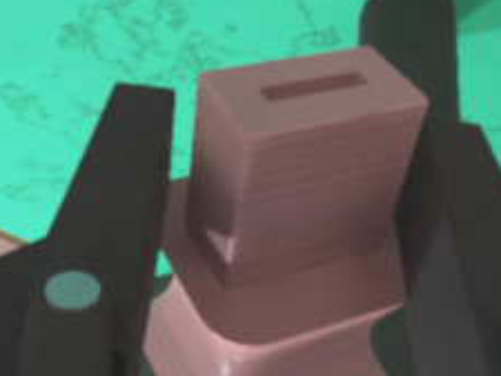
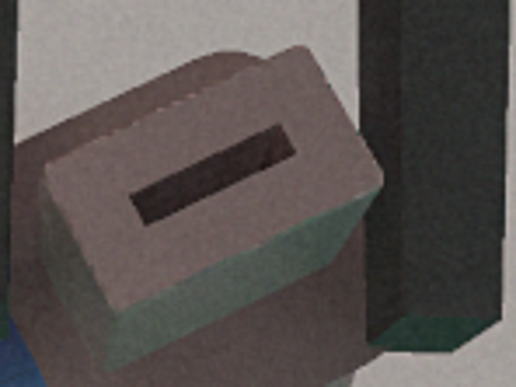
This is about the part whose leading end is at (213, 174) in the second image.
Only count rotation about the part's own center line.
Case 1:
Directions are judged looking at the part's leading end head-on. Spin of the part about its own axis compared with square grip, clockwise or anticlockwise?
anticlockwise
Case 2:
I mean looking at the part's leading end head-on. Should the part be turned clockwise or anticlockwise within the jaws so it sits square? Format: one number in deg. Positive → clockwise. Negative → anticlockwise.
28
